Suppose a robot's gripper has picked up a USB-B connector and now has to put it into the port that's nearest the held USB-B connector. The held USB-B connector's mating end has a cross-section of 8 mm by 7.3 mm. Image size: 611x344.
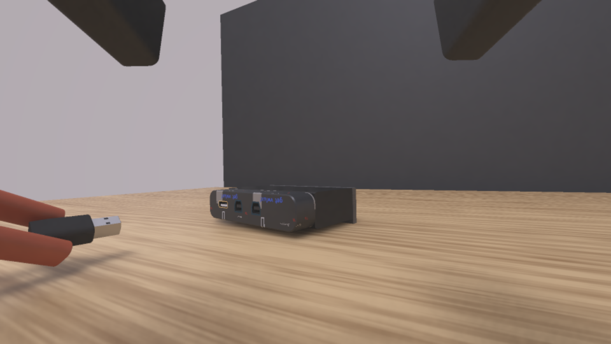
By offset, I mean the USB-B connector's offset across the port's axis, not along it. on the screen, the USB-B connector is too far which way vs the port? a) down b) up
a
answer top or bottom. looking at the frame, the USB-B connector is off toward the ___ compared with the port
bottom
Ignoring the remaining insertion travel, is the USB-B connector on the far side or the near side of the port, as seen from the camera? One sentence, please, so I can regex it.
It is on the near side.
